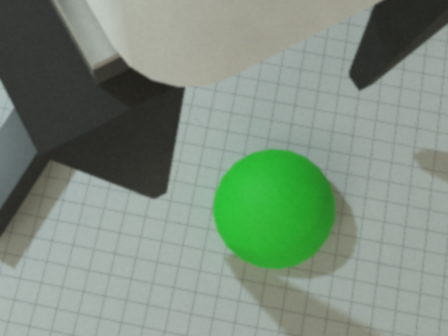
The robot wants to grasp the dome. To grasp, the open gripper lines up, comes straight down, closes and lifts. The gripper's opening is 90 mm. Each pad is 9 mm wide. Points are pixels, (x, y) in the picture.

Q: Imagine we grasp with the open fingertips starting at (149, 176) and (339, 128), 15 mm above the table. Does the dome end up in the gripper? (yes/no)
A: no
